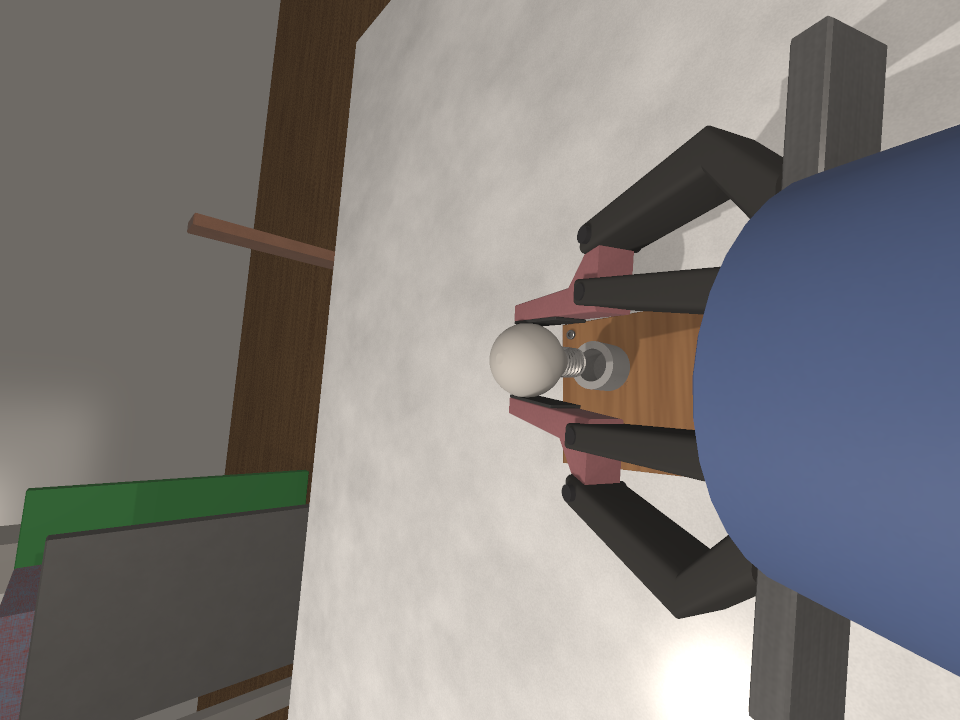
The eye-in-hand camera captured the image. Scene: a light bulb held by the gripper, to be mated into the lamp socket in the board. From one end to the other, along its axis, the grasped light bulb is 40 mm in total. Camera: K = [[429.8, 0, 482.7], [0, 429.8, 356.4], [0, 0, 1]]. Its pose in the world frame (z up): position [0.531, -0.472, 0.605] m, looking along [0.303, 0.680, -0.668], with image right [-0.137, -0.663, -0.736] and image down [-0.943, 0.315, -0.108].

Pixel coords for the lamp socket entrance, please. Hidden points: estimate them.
(591, 365)

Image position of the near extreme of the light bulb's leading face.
(586, 364)

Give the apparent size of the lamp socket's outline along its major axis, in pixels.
33

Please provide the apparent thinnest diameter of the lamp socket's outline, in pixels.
28

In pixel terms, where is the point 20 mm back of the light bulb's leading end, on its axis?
(540, 360)

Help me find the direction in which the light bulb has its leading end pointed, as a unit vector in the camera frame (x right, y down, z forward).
[0.76, 0.04, 0.65]

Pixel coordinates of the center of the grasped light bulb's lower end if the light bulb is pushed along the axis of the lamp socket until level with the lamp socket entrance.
(589, 365)

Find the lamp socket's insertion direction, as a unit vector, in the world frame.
[0.00, 0.00, -1.00]

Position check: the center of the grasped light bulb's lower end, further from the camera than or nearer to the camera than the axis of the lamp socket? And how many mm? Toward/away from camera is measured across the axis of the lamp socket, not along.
0.7 mm further

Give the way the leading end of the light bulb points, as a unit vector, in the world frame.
[0.05, -0.05, -1.00]

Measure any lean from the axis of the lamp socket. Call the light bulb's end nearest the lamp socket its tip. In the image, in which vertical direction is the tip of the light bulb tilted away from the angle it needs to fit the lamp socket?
Up

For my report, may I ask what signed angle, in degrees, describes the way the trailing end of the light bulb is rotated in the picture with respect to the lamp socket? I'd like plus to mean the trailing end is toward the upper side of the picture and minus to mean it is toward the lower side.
-4.0°

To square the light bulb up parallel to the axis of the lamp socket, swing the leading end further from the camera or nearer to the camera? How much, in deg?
1.1° further

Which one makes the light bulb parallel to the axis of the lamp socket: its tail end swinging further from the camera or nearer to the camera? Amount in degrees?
1.1° nearer

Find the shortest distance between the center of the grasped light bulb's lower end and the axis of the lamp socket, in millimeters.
0.7
